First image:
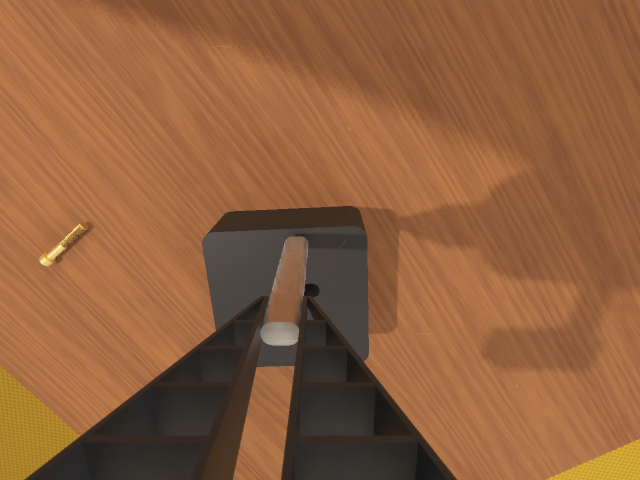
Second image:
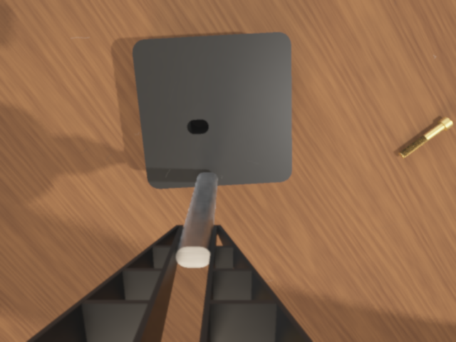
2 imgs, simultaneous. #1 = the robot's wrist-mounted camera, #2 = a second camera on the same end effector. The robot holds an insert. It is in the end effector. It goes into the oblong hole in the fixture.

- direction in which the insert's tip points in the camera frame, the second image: [0.00, -0.29, 0.96]
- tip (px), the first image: (296, 243)
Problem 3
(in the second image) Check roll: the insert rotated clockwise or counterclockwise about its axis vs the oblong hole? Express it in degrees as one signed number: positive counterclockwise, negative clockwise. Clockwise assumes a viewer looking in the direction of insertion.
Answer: -3
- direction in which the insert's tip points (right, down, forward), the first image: [0.00, -0.29, 0.96]
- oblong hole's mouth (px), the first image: (308, 290)
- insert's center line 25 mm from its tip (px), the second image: (205, 192)
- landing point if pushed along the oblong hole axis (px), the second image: (207, 176)
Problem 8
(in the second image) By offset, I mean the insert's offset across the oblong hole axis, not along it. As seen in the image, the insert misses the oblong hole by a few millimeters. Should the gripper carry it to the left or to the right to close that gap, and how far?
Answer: To the left, 5.9 mm
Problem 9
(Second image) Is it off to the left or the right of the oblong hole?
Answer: right
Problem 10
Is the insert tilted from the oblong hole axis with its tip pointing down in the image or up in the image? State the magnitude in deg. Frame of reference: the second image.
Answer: 2° up
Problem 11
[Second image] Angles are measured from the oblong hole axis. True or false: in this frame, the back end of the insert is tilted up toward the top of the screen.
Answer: False
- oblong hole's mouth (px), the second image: (197, 126)
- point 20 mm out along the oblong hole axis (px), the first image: (306, 307)
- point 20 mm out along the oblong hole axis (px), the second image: (195, 131)
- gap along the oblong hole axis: 6.5 mm
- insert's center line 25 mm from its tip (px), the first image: (293, 259)
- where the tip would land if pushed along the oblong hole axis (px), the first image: (297, 239)
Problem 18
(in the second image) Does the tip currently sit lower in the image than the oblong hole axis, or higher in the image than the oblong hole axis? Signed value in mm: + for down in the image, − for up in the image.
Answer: 32.9
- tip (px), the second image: (207, 179)
